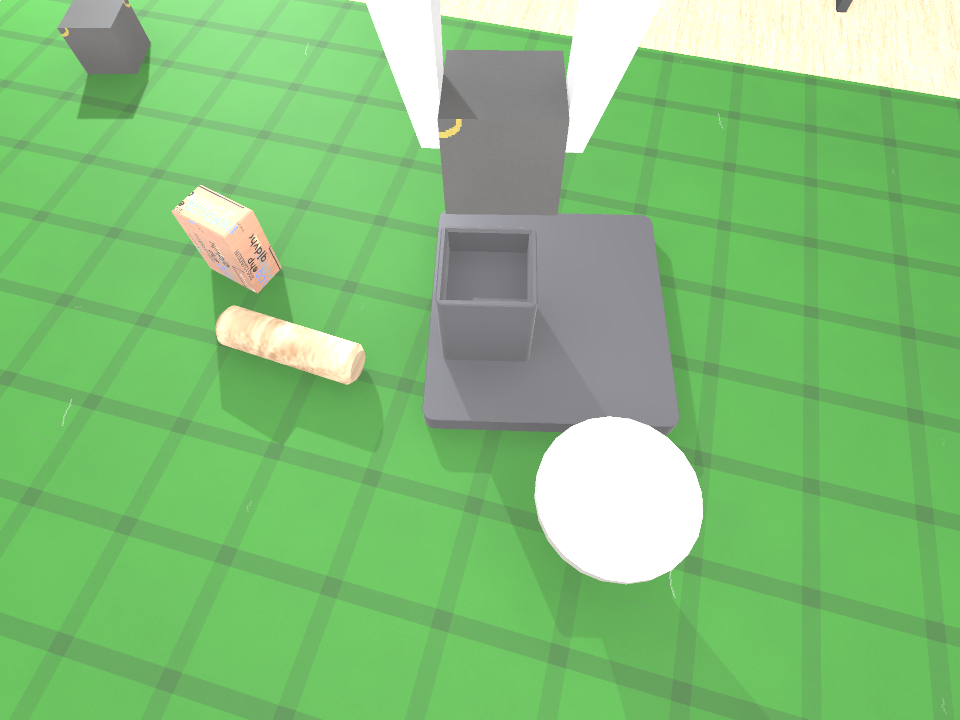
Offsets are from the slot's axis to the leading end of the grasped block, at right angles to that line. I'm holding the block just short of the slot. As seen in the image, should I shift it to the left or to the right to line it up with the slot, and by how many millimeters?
To the left, 3 mm
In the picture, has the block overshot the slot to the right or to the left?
It has overshot to the right.
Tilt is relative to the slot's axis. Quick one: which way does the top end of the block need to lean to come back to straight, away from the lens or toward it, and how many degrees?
Toward the lens, 6°
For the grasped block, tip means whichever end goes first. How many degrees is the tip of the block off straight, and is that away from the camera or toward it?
6°, toward the camera
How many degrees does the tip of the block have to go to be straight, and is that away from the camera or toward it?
6°, away from the camera
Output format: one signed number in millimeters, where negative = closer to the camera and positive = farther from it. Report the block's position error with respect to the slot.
-9
